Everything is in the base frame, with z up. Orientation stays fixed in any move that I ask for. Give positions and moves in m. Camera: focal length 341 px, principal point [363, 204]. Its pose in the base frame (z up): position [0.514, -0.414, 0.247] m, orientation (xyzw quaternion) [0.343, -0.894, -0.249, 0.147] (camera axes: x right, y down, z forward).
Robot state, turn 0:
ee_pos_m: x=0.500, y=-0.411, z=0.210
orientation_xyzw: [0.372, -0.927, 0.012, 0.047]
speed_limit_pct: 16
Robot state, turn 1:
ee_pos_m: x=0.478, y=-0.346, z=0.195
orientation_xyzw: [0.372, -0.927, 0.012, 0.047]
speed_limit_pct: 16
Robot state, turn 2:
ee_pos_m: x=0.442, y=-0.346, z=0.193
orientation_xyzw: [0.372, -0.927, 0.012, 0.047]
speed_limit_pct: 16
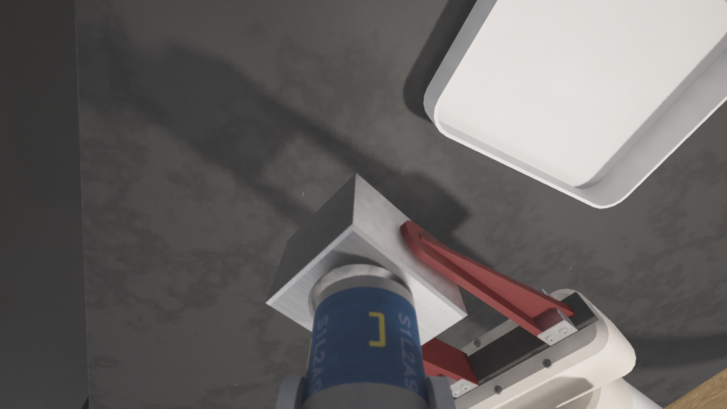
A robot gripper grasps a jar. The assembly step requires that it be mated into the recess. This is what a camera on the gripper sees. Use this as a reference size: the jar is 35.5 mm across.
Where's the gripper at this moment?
x=0.442, y=-0.346, z=0.193
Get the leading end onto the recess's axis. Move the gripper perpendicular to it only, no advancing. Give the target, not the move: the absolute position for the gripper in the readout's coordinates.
x=0.440, y=-0.342, z=0.193
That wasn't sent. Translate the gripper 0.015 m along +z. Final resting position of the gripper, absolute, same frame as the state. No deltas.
x=0.442, y=-0.346, z=0.208
